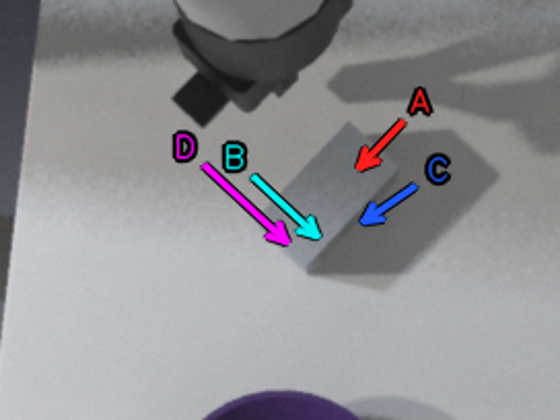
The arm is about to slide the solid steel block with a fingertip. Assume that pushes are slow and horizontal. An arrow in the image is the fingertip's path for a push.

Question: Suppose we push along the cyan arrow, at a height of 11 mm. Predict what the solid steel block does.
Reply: It slides, and turns counterclockwise by about 40° (seen from above).
